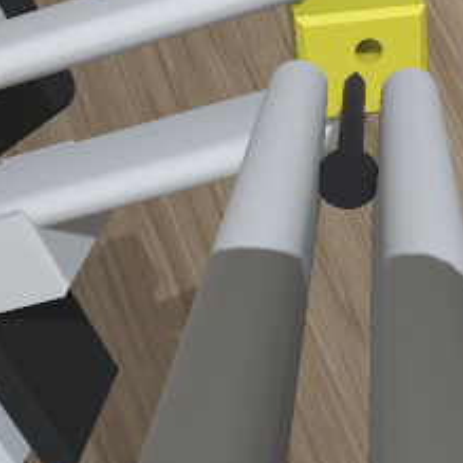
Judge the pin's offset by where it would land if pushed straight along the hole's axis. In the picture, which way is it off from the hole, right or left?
left
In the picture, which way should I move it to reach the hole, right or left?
right
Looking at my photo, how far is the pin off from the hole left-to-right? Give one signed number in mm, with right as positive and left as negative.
-2.5 mm
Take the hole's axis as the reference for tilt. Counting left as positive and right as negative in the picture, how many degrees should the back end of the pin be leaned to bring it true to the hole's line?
-7°
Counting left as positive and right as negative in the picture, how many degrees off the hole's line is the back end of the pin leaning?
7°
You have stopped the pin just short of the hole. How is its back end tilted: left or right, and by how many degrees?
Left, 7°
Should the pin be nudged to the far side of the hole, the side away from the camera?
Yes
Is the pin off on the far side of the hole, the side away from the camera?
No
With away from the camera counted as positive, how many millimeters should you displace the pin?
1.2 mm
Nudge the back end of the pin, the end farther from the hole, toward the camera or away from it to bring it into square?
Away from it
